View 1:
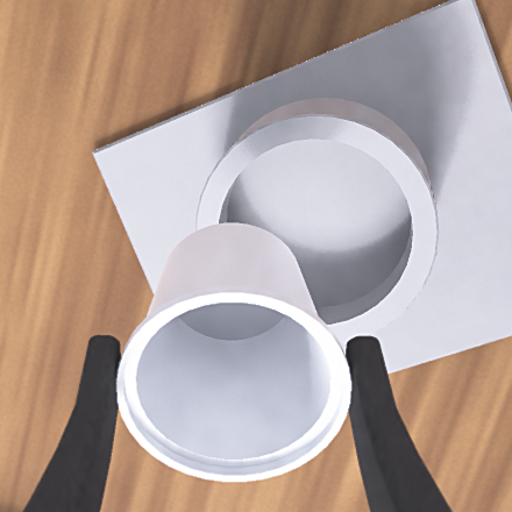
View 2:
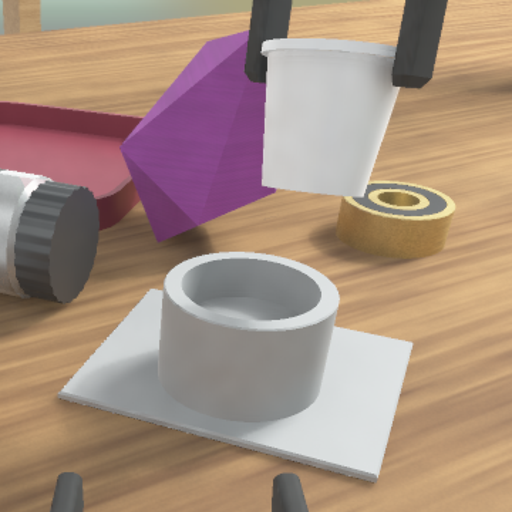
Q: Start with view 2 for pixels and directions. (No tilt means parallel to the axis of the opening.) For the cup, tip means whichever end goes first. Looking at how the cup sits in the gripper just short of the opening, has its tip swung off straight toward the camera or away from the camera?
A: Its tip has swung 17° toward the camera.
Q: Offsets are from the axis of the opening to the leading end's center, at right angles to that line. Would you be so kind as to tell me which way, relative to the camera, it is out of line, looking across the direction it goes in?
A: Toward the camera
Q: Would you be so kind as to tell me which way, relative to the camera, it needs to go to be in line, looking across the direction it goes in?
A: Away from the camera
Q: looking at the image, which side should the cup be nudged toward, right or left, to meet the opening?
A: left
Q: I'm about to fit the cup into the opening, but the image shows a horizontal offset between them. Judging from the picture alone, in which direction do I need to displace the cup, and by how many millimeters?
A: Left, 10.9 mm.
